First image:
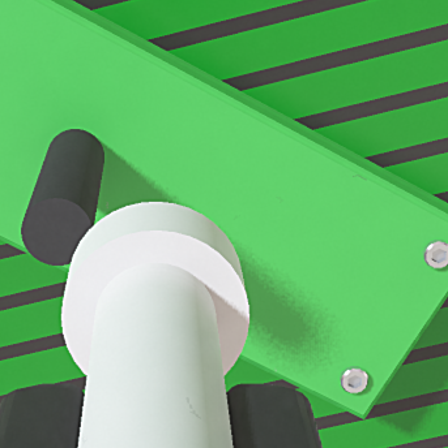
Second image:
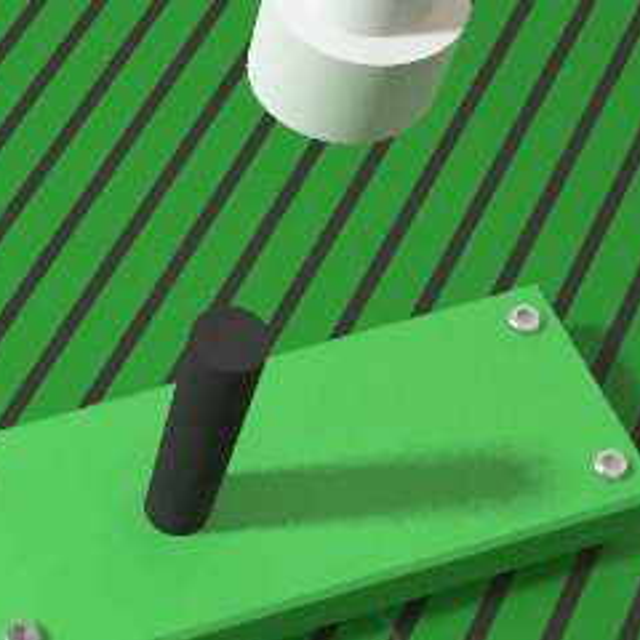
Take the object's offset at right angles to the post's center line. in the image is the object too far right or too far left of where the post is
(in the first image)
too far right
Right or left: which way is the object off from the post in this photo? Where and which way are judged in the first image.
It's off to the right.
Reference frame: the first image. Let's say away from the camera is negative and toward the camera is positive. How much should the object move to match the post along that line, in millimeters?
-4 mm
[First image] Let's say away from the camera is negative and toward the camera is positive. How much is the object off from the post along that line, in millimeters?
+4 mm
